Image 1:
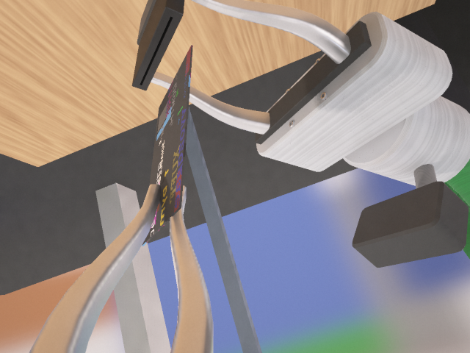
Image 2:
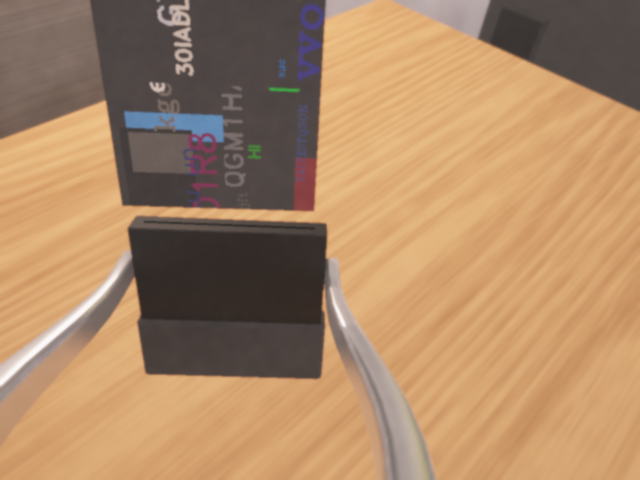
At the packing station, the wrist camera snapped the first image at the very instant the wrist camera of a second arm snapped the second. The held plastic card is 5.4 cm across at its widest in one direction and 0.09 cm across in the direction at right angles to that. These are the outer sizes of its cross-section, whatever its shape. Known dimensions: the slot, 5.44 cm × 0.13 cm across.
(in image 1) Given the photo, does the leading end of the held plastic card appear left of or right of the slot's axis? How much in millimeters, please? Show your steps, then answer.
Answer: Leading end at [174, 79], slot at [154, 54]
Gap along the axis ≈ 11.9 mm
Pushed straight in, it lands at [175, 63]
Its miss has a component of 22.0 px right
Scale that way ≈ 1.85 px/mm
Offset = 22.0 / 1.85 = 11.9 mm
=> Right, 11.9 mm
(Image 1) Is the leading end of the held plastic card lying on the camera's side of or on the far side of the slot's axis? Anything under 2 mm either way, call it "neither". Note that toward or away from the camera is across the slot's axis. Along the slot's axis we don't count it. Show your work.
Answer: Image 1: leading end at [174, 79], slot at [154, 54]
Image 2: leading end at [219, 208], slot at [230, 225]
Let g be the gap along the axis, d the offset away from image 1's camera, and s the offset to the right in image 1
s ≈ 11.9 mm
In image 1 it looks 10.7 mm out along the axis: 0.7 g + 0.71 d - 0.03 s = 10.7
In image 2 it looks -2.7 mm across the axis (right is positive): -1.0 d + 0.09 s = -2.7
Solving: g = 12.0 mm, d = 3.8 mm
=> Far side
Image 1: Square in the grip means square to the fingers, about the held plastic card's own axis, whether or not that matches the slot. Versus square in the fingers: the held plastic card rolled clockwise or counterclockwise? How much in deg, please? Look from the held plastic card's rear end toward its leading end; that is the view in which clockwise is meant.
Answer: Clockwise, 24°
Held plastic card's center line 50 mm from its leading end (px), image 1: [166, 158]
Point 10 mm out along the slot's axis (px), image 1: [152, 68]
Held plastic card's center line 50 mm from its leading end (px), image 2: [210, 16]
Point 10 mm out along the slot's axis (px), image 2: [228, 196]
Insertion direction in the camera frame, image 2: [-0.05, 0.87, 0.48]
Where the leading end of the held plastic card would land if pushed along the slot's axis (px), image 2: [221, 244]
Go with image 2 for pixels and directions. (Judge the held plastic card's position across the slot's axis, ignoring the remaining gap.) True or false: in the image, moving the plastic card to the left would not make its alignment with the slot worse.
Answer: False
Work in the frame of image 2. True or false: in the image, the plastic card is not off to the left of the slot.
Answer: False
